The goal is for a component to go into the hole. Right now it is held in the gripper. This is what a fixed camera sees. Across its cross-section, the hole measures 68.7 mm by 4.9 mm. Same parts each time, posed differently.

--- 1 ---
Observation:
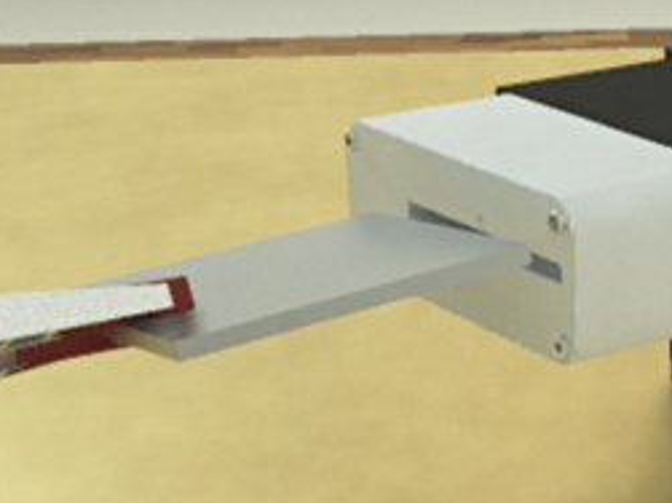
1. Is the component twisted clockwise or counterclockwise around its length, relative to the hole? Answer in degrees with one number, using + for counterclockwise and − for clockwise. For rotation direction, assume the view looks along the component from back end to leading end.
6
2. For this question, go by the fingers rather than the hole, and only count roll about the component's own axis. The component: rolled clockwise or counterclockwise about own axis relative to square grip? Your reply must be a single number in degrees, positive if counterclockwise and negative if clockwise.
-23
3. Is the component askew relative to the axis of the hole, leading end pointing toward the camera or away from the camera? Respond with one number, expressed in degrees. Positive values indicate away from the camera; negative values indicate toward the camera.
1
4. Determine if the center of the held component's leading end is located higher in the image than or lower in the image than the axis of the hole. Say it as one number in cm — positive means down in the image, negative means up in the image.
-0.3
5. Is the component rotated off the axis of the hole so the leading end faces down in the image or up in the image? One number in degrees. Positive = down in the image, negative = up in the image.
-3
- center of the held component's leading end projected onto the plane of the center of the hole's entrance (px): (496, 226)

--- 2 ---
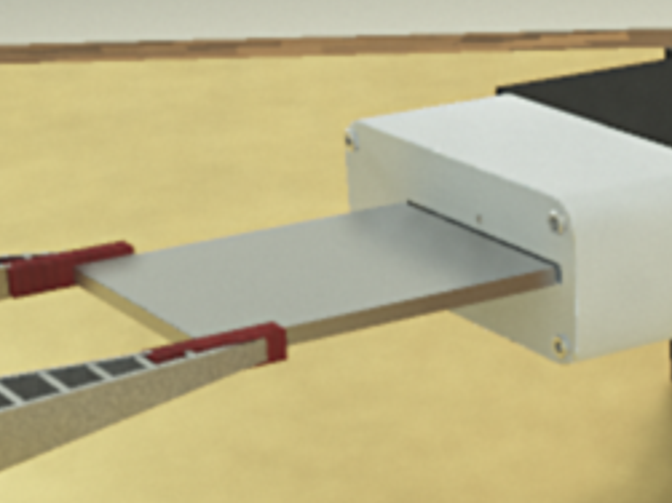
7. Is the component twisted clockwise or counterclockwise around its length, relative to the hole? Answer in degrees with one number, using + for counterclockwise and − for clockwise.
0
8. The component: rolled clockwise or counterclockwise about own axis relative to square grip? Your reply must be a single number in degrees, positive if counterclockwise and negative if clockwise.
0
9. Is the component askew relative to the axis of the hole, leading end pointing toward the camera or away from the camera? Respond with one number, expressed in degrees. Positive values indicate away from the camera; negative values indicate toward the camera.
0
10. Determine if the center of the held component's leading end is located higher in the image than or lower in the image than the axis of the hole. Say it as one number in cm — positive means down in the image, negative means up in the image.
0.0
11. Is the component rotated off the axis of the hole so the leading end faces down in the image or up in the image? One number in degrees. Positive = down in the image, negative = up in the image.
0
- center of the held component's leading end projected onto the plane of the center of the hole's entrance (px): (481, 240)

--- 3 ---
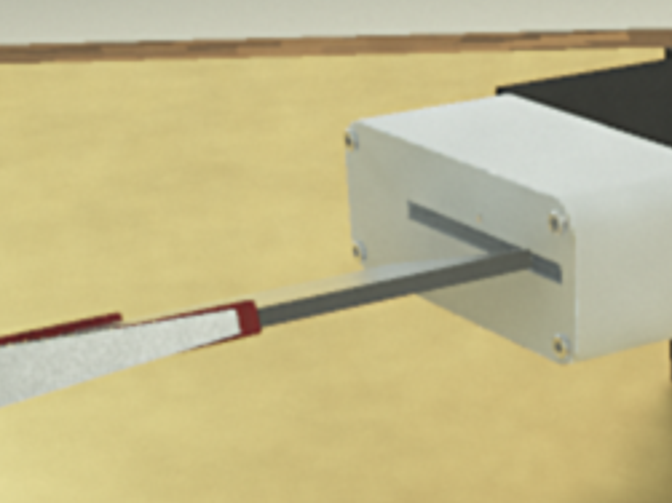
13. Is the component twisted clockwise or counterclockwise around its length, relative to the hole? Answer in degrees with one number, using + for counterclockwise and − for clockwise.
17
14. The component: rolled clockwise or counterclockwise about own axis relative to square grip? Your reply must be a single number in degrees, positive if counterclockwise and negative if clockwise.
0
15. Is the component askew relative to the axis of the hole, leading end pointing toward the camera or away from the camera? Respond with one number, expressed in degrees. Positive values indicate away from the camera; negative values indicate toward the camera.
0
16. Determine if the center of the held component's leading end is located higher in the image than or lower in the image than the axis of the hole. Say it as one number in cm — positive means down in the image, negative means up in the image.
0.5
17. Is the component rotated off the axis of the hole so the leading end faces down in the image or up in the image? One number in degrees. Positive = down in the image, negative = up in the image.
0
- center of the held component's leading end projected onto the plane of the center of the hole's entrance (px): (480, 261)

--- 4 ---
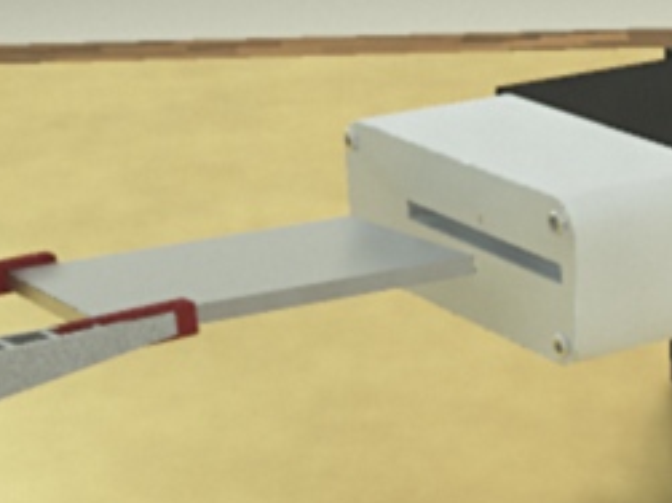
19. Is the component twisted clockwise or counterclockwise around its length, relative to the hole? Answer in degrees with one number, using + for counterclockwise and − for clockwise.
6
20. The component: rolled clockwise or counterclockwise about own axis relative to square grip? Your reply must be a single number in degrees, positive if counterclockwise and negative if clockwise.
0
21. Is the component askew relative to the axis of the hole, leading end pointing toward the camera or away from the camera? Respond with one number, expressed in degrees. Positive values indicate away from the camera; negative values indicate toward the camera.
-4
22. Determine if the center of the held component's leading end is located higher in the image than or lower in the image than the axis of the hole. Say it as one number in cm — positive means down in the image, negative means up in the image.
-0.3
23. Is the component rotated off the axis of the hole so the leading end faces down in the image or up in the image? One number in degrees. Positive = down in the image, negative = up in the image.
2
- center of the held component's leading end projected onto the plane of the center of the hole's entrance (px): (463, 232)

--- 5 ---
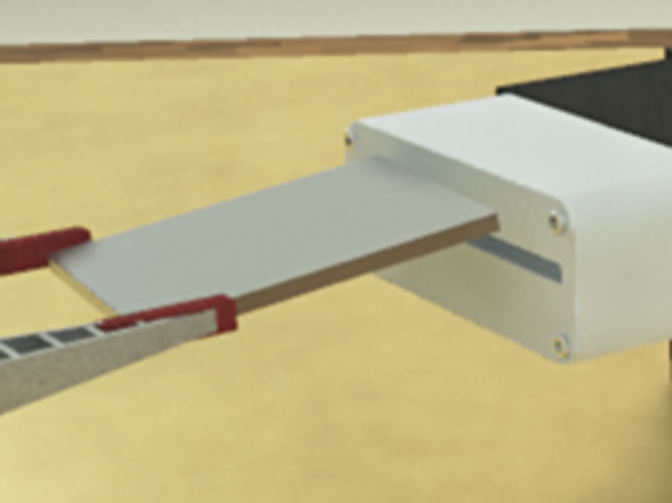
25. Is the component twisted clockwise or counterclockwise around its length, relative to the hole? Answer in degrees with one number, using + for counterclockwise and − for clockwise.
2
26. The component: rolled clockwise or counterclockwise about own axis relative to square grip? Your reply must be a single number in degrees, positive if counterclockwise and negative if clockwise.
0
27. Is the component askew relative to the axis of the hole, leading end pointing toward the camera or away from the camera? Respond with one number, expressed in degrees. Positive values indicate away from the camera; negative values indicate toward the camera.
-8
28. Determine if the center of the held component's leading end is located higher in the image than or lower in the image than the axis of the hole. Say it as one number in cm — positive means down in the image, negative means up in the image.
-1.4
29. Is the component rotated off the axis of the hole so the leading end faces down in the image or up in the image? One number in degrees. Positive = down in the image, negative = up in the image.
-6
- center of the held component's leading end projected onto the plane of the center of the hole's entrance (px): (452, 187)

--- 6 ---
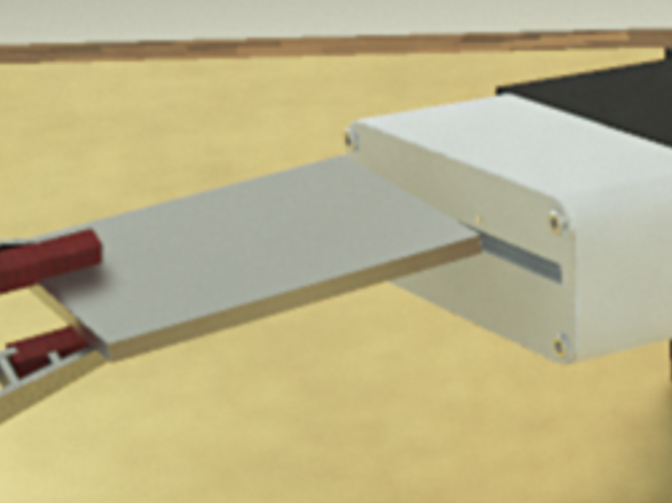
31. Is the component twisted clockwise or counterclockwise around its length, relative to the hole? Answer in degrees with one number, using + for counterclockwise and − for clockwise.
-3
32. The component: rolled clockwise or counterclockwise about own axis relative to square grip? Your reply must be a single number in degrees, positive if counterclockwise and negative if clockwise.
24
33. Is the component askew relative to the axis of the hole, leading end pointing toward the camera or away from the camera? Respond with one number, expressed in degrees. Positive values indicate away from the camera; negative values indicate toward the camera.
-5
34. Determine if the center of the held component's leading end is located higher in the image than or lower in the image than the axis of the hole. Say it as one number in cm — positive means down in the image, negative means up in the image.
-1.2
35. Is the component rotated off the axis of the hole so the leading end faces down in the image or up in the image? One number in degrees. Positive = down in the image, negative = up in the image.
-4
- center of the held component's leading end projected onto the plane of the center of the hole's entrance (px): (481, 187)

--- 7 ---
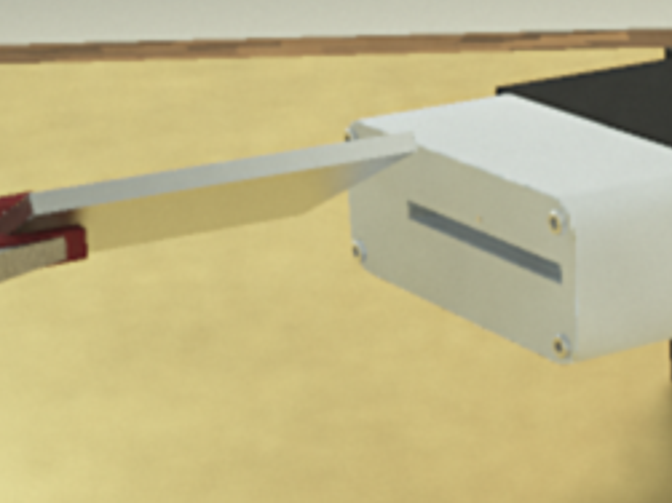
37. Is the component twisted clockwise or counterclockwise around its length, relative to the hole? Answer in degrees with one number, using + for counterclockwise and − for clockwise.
25
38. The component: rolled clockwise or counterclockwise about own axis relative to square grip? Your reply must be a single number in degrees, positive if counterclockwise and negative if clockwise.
29
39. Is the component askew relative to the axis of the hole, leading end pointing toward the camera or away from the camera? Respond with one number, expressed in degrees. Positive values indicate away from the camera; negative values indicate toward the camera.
-2
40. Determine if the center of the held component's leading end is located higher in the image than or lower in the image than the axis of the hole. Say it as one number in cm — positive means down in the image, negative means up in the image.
-2.1
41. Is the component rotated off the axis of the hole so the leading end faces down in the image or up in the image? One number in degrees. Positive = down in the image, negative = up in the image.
1
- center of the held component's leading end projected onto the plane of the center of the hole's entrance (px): (457, 156)

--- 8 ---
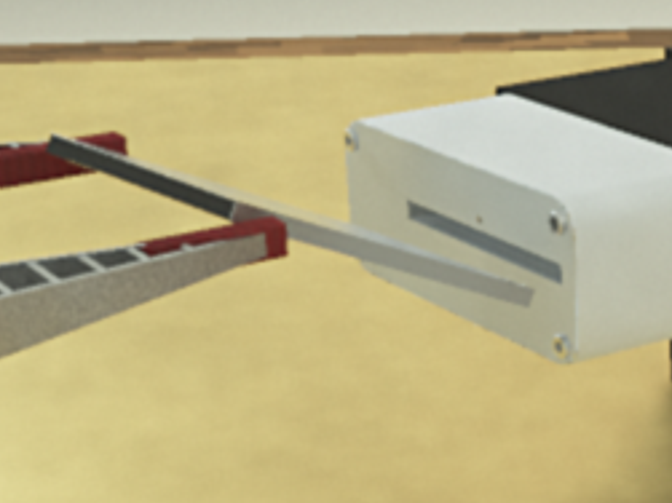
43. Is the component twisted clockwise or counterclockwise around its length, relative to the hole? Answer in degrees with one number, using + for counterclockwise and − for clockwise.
0
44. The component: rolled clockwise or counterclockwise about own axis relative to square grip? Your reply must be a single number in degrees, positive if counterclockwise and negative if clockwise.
4
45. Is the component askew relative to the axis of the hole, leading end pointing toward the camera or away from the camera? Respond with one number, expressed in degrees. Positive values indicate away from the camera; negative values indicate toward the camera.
17
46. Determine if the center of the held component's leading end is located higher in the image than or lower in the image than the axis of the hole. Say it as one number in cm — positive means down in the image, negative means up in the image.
0.3
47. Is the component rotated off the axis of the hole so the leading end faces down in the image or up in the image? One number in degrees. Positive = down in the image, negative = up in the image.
21
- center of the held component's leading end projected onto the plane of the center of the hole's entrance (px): (484, 253)
